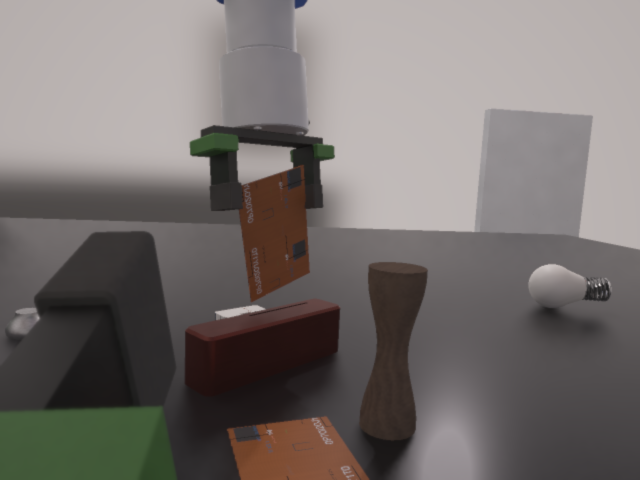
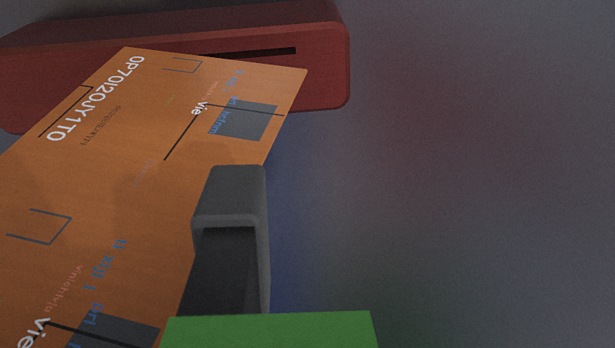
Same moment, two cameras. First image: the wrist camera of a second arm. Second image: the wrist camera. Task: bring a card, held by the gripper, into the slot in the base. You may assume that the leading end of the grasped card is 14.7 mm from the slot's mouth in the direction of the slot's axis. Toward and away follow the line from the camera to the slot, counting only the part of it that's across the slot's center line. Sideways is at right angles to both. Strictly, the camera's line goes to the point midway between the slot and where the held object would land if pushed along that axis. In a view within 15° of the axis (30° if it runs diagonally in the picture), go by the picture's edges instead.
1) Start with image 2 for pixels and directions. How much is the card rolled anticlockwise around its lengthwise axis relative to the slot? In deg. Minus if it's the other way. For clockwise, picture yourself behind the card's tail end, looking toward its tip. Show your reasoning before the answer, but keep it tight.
Across its tip, its midline runs from (129, 48) to (302, 69)
Matched to the slot, that would run from (132, 53) to (301, 63)
So it's rolled about 4° clockwise
Final answer: -4

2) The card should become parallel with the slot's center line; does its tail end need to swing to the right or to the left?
Right

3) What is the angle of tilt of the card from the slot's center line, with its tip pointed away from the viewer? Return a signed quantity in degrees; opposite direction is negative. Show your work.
Tip at (212, 58)
50 mm back along its center line: (105, 189)
If it were straight, that would be at (169, 151)
The difference has a component of 71.1 px away from the viewer
At about 4.35 px/mm, that's 71.1 / 4.35 = 16.3 mm
Its tail end leans asin(16.3 / 50) = 19° that way, so its tip points toward the viewer
Final answer: -19

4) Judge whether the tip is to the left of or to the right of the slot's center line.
Right

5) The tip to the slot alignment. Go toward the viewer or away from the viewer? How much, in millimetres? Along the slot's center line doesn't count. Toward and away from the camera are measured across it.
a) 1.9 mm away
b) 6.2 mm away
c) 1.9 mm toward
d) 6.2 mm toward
b

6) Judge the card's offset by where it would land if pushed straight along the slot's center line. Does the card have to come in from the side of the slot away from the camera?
No
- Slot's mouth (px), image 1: (279, 308)
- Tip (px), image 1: (281, 286)
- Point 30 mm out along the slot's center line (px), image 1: (281, 267)
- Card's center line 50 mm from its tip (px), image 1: (275, 225)
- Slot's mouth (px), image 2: (206, 57)
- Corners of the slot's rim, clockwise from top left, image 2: (116, 61), (295, 46), (295, 54), (118, 68)
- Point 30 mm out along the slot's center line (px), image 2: (187, 96)
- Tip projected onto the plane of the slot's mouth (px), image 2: (219, 42)
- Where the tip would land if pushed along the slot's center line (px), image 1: (280, 306)

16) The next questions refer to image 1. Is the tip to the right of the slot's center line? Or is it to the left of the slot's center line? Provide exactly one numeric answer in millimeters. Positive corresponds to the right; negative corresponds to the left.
0.7

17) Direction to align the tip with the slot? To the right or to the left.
Left
